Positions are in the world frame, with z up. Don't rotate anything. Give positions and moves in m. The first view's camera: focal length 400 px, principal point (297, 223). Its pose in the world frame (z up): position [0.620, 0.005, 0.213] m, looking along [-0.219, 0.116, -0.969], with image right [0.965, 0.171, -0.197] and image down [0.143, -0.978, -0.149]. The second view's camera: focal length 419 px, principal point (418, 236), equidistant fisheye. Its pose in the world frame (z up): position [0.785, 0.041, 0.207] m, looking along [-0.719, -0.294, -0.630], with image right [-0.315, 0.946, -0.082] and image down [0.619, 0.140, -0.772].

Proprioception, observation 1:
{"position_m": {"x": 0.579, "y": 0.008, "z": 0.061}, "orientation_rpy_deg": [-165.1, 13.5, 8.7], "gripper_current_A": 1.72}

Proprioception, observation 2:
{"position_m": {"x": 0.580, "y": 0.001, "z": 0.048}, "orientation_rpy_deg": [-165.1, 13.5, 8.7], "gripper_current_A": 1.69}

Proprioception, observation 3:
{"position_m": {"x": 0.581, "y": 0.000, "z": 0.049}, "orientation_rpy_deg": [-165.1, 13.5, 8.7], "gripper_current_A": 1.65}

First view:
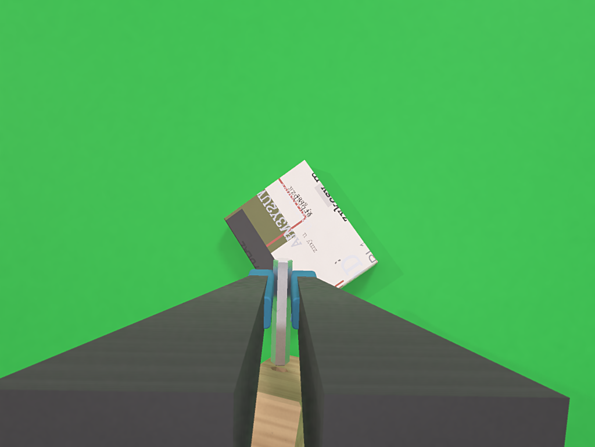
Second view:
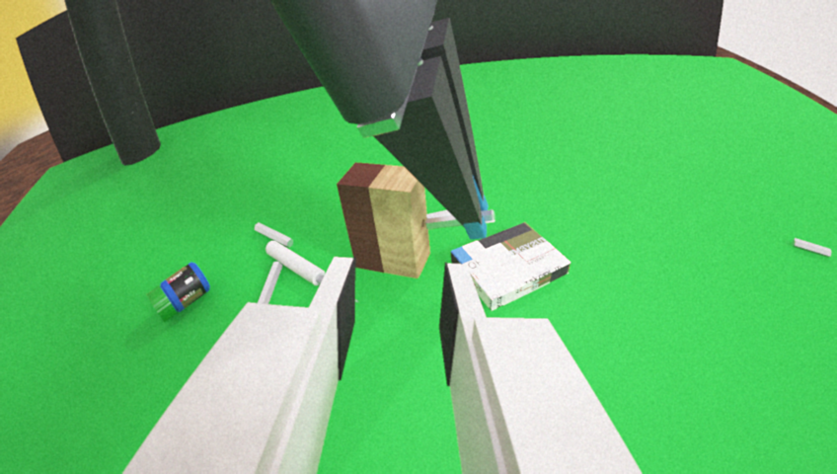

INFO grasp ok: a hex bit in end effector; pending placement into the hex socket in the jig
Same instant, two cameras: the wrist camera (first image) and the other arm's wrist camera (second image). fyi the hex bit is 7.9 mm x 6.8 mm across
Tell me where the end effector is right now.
{"x": 0.581, "y": 0.000, "z": 0.049}
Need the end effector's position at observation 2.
{"x": 0.580, "y": 0.001, "z": 0.048}
